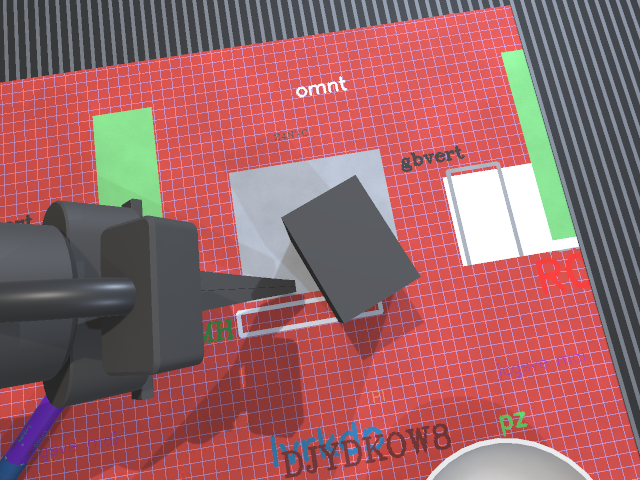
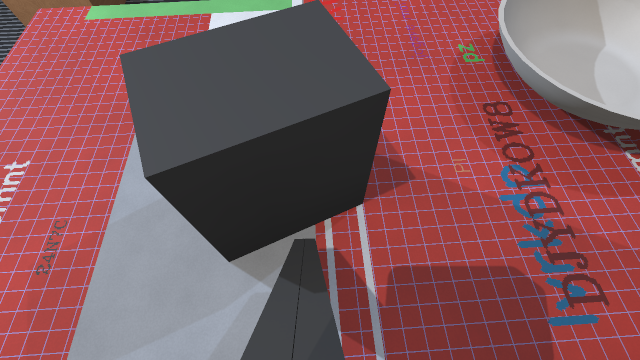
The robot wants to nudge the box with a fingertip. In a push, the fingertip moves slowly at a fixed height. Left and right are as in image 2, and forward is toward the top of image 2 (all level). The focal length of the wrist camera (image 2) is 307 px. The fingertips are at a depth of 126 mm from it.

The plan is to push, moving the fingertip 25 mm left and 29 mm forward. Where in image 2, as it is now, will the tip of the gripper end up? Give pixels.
(253, 191)

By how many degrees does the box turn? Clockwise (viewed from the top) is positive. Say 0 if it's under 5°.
26
